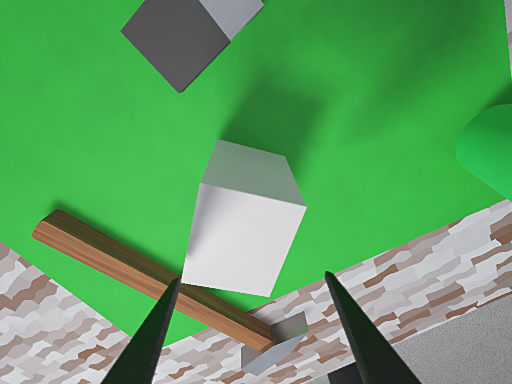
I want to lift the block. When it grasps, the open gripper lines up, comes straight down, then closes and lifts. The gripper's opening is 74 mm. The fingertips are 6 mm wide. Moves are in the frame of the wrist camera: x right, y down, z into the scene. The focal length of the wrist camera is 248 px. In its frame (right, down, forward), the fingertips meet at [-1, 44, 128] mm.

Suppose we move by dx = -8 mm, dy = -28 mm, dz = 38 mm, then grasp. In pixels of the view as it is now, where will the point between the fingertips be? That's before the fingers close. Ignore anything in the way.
[242, 215]

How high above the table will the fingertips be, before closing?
43 mm

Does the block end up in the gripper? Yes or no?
Yes

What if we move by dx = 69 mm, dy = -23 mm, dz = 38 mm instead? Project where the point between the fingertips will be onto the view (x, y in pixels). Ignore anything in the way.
[356, 224]

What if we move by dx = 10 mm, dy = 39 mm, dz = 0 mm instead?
[272, 352]

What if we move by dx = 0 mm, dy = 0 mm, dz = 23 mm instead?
[253, 264]
